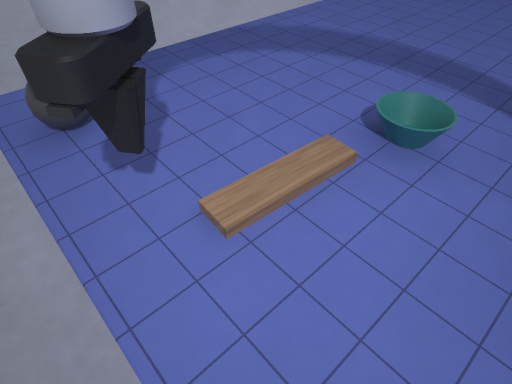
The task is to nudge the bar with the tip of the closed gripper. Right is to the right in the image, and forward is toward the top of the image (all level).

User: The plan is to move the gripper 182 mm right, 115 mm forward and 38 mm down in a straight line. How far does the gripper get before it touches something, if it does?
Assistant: All the way
